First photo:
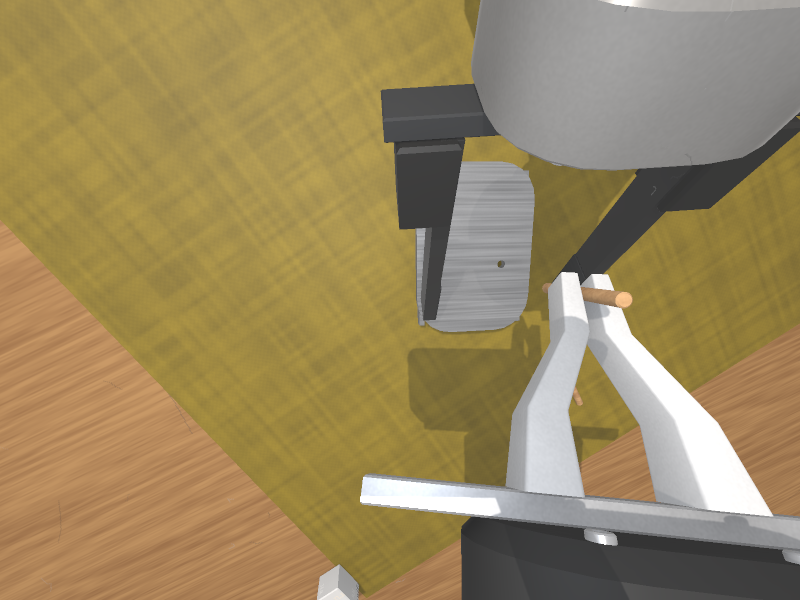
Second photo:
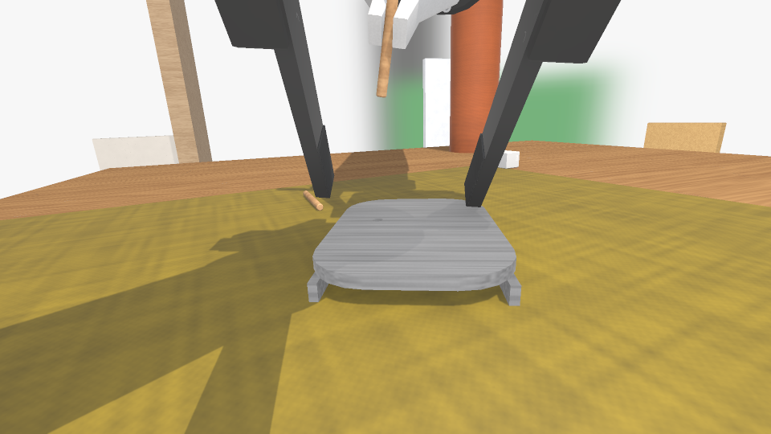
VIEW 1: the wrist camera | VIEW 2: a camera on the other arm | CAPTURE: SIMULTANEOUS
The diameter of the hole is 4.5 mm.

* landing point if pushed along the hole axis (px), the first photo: [495, 273]
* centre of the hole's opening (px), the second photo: [377, 219]
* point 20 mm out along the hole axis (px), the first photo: [518, 267]

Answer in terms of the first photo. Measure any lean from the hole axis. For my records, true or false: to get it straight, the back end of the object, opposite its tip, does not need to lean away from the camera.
False

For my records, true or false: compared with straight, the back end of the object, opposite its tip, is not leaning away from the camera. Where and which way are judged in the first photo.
True
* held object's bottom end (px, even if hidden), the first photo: [547, 288]

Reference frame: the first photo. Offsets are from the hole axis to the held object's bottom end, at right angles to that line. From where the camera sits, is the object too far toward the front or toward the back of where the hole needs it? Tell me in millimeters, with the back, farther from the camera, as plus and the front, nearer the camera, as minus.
-1.5 mm

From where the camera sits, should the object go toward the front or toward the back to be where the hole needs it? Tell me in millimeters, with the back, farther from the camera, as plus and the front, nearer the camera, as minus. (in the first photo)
+1.5 mm
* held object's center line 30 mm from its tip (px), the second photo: [391, 12]
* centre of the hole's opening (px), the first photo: [501, 264]
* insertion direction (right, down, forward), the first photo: [-0.11, -0.20, 0.97]
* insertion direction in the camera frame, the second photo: [0.04, 0.96, 0.28]

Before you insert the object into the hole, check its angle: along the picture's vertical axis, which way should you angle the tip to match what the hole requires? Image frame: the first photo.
Up

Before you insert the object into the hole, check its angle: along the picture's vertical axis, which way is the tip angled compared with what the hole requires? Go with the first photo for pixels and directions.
Down
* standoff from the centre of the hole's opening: 50.7 mm
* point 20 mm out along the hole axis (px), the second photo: [375, 174]
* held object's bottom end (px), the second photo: [381, 97]
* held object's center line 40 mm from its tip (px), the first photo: [605, 297]
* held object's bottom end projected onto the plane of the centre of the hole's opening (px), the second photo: [385, 216]

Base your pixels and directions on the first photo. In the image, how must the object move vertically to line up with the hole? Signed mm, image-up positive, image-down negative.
+5.8 mm

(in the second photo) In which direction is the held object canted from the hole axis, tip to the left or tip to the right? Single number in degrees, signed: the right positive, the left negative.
-9

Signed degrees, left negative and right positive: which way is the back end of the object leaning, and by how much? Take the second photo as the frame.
+9°

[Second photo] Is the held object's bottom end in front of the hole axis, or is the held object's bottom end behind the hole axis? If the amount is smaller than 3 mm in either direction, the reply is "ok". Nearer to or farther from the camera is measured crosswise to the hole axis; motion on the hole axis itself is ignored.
behind
